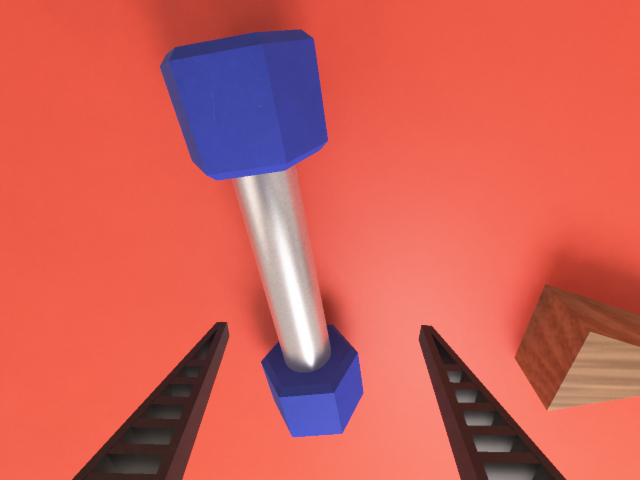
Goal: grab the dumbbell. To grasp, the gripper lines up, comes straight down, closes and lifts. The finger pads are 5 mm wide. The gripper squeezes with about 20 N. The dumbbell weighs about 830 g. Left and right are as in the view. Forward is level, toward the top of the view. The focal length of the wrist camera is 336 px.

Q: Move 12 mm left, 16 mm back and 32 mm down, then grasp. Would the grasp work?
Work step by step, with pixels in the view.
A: Open fingertips: [224, 299] and [362, 301]
Their height above the table: 40 mm
Way in: clear.
Between the pads: nothing. They close 6 mm short of it.
Answer: No

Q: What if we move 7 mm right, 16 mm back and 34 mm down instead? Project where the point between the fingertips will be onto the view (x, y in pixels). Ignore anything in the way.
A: [343, 300]

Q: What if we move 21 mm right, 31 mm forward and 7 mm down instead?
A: [407, 221]

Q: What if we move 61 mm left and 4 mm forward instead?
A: [104, 317]

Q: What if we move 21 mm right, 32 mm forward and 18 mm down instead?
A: [398, 200]
